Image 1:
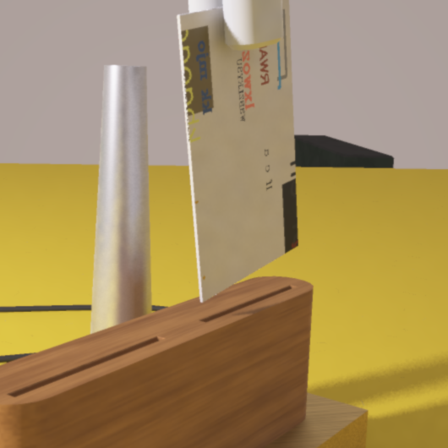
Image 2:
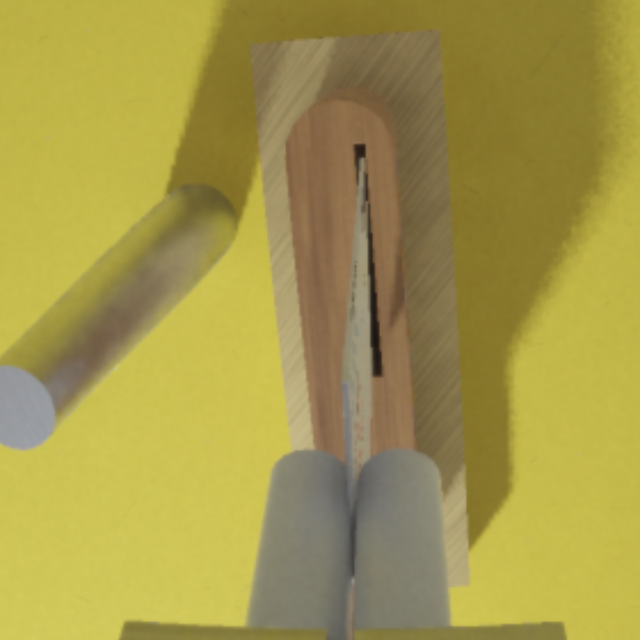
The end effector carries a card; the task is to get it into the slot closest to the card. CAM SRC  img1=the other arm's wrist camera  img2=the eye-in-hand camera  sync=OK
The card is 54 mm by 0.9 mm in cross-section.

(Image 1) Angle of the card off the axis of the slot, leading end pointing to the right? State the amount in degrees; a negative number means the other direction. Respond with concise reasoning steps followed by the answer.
Leading end at [252, 272]
50 mm back along its center line: [244, 123]
If it were straight, that would be at [259, 119]
The difference has a component of 15.0 px to the left
At about 3.2 px/mm, that's 15.0 / 3.2 = 4.7 mm
Its tail end leans asin(4.7 / 50) = 5° that way, so its leading end points to the right
=> 5
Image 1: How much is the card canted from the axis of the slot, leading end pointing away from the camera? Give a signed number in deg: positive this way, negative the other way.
9
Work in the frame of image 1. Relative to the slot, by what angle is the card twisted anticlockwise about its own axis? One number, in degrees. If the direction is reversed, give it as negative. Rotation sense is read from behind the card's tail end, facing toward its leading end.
-3
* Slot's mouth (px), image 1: [251, 302]
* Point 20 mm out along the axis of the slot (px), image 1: [254, 243]
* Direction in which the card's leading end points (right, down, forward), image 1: [0.08, 0.94, 0.33]
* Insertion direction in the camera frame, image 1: [-0.03, 0.98, 0.19]
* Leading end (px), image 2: [366, 274]
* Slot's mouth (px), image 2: [368, 263]
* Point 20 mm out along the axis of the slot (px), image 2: [365, 288]
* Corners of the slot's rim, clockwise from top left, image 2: [354, 144], [365, 143], [383, 375], [372, 376]
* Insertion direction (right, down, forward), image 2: [0.01, -0.17, 0.99]
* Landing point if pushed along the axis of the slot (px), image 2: [368, 263]
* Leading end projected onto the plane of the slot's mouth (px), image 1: [251, 302]
